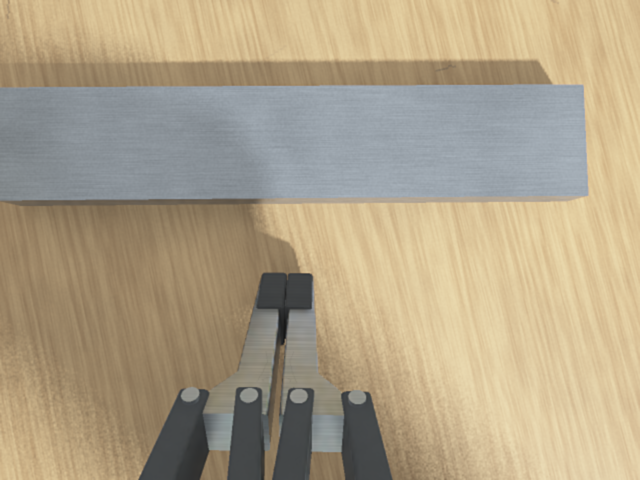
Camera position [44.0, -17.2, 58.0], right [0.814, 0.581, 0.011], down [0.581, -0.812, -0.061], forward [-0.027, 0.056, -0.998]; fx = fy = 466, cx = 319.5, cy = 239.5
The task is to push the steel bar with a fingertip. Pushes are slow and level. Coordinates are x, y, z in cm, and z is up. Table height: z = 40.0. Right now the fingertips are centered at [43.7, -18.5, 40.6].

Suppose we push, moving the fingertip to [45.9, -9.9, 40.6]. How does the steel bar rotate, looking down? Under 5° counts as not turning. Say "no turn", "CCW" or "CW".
CCW

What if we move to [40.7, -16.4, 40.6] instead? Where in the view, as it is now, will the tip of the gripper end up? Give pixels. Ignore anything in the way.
[257, 201]
